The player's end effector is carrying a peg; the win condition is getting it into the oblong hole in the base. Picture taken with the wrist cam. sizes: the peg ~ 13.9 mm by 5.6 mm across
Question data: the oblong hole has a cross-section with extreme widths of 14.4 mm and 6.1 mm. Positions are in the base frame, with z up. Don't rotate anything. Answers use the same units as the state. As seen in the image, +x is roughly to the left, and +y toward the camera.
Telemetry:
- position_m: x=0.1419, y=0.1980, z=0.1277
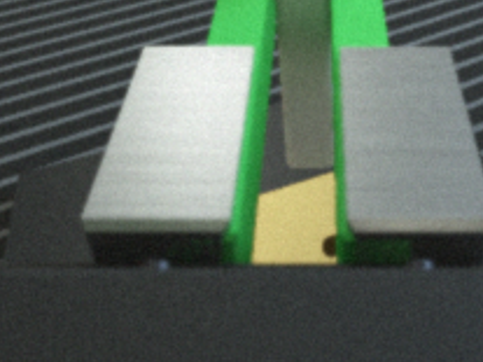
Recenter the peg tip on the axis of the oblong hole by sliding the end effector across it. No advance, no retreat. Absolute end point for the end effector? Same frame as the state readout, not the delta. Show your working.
Now at x=0.1419, y=0.1980, z=0.1277
Move by x=-0.0097, y=-0.0034, z=0.0000
x: 0.1419 - 0.0097 = 0.1322
y: 0.1980 - 0.0034 = 0.1946
z: 0.1277 + 0.0000 = 0.1277
Final answer: x=0.1322, y=0.1946, z=0.1277
